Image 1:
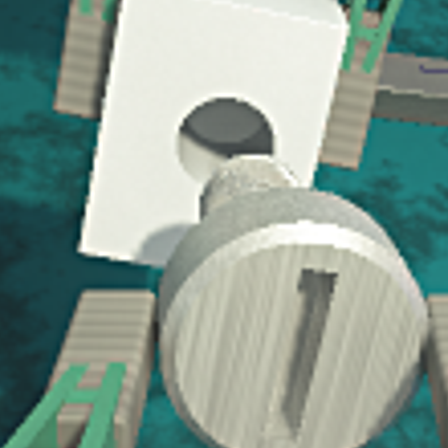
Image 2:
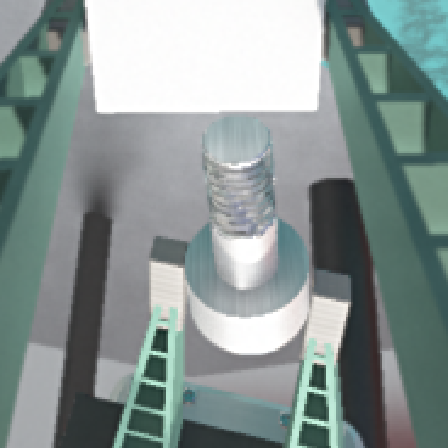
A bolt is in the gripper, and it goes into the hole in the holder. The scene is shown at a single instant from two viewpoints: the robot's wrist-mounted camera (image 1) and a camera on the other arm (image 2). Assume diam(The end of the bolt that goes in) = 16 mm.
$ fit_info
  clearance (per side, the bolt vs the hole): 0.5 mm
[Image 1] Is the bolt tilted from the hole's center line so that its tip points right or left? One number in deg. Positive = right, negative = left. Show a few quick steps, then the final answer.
Tip at (251, 202)
50 mm back along its center line: (295, 345)
If it were straight, that would be at (259, 359)
The difference has a component of 36.0 px right
At about 8.88 px/mm, that's 36.0 / 8.88 = 4.1 mm
Its tail end leans asin(4.1 / 50) = 5° that way, so its tip points left
Answer: -5
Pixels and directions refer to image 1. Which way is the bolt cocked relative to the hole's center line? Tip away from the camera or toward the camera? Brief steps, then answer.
If it were straight, the bolt would be seen about 21° from end-on
It's seen about 20° from end-on
Its tail end leans 21 - 20 = 1° toward the camera, so its tip points away from the camera
Answer: away
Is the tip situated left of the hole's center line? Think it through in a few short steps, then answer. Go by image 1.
Tip at (251, 202), hole at (225, 145)
Gap along the axis ≈ 29.5 mm
Pushed straight in, it lands at (248, 141)
Its miss has a component of 22.1 px right
Scale that way ≈ 5.81 px/mm
Offset = 22.1 / 5.81 = 3.8 mm
Answer: no
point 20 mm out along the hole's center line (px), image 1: (225, 184)
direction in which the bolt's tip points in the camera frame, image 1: [-0.12, -0.35, 0.93]
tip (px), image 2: (236, 137)
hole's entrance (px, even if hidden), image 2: (219, 25)
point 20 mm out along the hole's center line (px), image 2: (219, 100)
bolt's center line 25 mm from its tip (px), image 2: (243, 218)
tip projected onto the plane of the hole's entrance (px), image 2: (237, 30)
